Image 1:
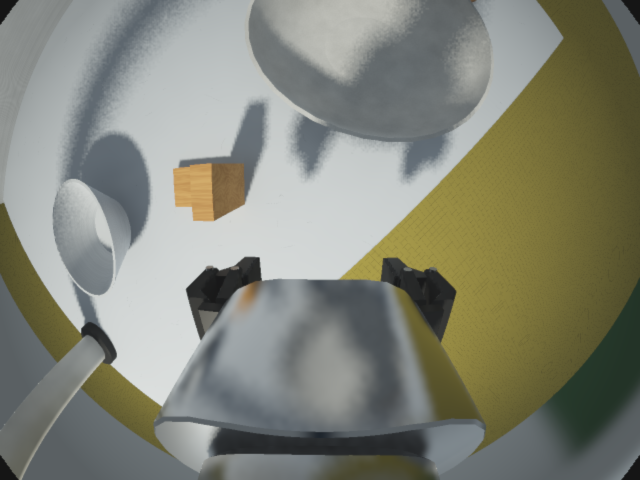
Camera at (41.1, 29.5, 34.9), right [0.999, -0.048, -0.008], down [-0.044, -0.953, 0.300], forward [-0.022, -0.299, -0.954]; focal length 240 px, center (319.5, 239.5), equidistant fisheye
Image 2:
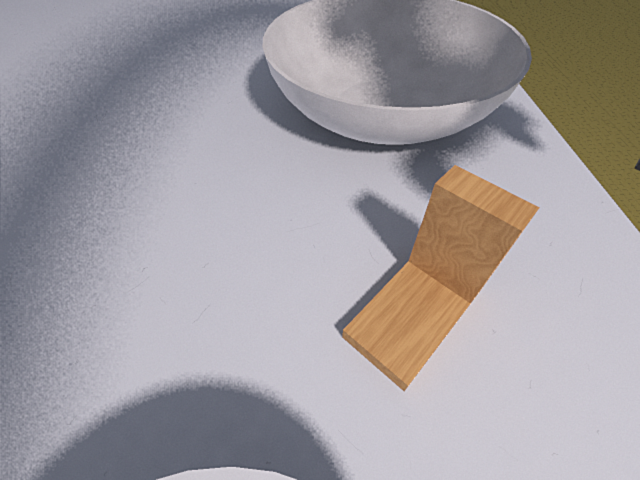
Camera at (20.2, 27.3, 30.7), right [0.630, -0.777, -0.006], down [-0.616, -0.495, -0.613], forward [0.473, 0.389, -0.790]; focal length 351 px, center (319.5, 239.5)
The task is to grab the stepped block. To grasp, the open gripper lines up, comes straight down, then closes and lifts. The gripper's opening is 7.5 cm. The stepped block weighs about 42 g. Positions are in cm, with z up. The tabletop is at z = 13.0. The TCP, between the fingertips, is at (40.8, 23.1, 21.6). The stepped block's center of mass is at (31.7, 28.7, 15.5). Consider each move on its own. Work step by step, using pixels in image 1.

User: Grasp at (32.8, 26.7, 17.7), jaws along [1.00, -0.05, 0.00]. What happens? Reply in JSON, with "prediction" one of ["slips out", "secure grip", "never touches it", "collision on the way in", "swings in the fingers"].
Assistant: Open fingertips: (178, 214) and (262, 212)
Their height above the table: 4.7 cm
Way in: clear.
The fingers overlap it by 2.4 cm from their tips.
Width at the pads: 1.6 cm
Once gripped, the pads press on it head-on.
Weight: about 42 g
Center of mass: (213, 187), 1.9 cm horizontally from the middle of where it's gripped
The pads can hold that.
Answer: {"prediction": "secure grip"}

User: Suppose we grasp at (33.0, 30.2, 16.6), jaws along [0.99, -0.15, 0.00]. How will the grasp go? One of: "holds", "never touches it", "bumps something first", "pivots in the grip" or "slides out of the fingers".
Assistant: Open fingertips: (181, 168) and (264, 170)
Their height above the table: 3.6 cm
Way in: clear.
The fingers overlap it by 3.4 cm from their tips.
Width at the pads: 1.7 cm
Once gripped, the pads press on it head-on.
Weight: about 42 g
Center of mass: (213, 187), 1.9 cm horizontally from the middle of where it's gripped
The pads can hold that.
Answer: holds
